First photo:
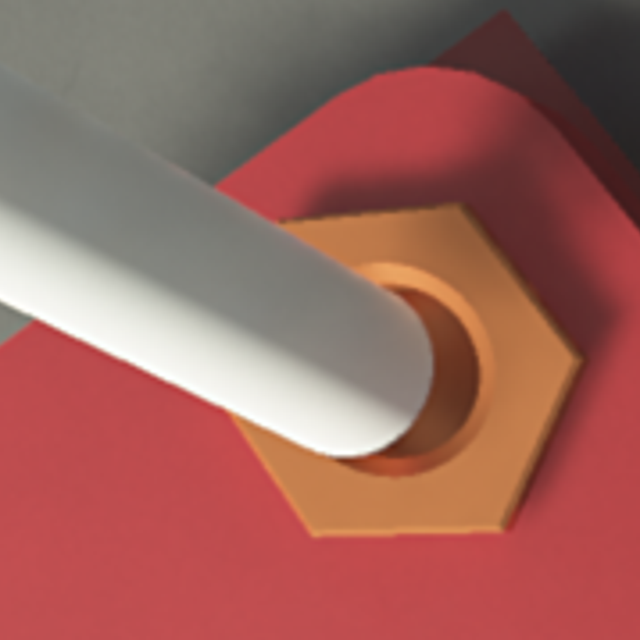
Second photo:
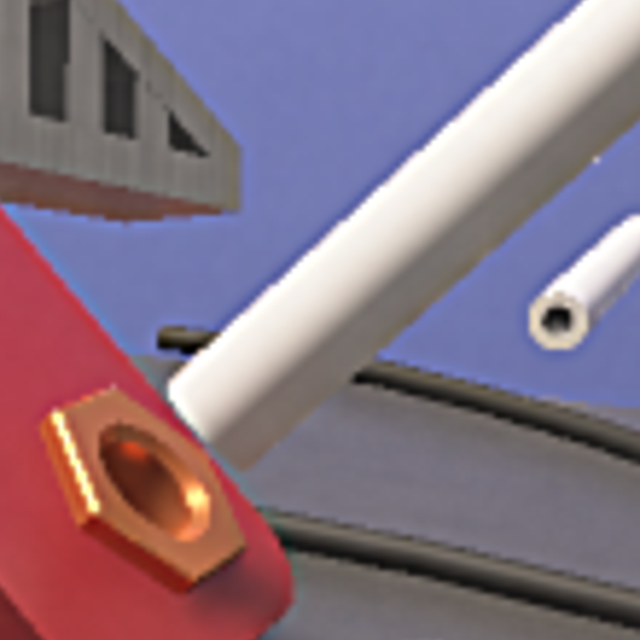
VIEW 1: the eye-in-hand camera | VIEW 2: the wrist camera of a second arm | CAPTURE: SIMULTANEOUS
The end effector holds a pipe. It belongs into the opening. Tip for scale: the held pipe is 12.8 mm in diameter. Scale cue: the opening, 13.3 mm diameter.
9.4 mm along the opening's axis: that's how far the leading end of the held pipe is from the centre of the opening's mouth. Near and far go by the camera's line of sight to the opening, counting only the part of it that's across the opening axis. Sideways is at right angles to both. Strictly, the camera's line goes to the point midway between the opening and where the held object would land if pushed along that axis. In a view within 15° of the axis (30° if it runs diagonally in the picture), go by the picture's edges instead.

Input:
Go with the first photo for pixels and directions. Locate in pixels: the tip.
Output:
(347, 368)
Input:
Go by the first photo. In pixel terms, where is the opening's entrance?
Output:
(385, 369)
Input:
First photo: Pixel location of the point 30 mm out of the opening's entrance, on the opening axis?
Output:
(253, 358)
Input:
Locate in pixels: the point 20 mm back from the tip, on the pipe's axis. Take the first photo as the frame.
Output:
(211, 295)
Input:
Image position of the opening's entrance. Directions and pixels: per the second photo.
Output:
(154, 479)
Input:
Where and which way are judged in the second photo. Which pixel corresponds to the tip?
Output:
(208, 427)
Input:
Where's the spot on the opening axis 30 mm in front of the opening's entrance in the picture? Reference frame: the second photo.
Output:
(336, 305)
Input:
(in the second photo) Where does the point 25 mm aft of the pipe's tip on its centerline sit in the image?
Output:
(379, 272)
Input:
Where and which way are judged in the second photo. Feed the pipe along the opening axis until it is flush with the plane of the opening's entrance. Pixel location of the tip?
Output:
(153, 479)
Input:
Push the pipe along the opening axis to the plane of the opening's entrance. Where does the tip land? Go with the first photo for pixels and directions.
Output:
(384, 371)
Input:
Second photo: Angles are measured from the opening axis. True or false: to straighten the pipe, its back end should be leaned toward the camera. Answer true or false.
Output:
true
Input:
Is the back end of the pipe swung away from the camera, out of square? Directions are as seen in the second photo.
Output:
Yes
